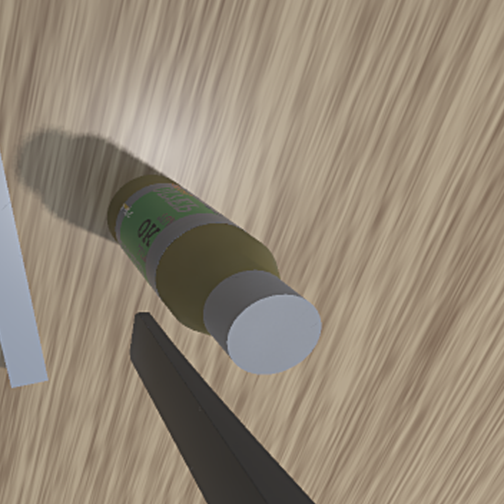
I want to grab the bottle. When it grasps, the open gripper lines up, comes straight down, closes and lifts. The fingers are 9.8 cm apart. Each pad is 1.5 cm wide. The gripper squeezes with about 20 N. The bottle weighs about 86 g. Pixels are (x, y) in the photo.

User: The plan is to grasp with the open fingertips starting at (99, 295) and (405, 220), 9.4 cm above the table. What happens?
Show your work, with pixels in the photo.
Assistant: Way in: clear.
The fingers overlap it by 2.0 cm from their tips.
They meet a corner or a slope.
That's too steep for friction to hold.
Answer: It slips out as the fingers close.
